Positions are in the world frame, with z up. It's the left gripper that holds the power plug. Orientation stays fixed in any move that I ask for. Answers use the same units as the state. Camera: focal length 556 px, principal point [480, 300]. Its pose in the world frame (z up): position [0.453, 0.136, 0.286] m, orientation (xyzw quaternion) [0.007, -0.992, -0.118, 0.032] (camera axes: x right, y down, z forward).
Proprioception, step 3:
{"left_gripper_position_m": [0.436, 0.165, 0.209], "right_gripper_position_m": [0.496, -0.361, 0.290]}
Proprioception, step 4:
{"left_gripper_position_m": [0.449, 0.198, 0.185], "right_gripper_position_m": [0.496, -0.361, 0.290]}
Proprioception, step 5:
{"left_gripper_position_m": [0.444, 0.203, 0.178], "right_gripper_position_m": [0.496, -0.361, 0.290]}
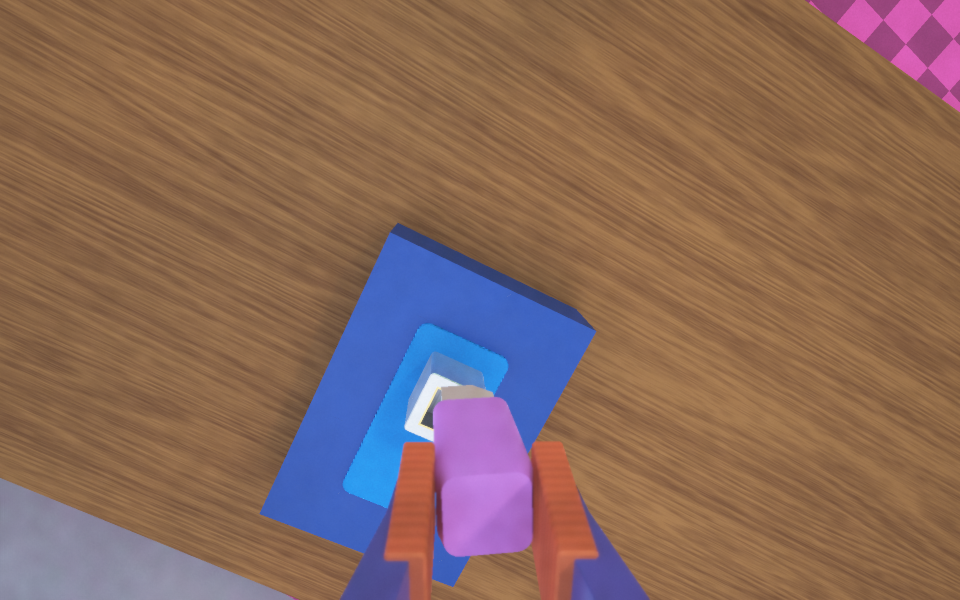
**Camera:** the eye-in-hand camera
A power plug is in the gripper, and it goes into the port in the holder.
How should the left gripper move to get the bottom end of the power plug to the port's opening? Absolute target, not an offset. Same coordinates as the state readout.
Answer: [0.450, 0.233, 0.115]

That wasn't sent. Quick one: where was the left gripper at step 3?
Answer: [0.436, 0.165, 0.209]
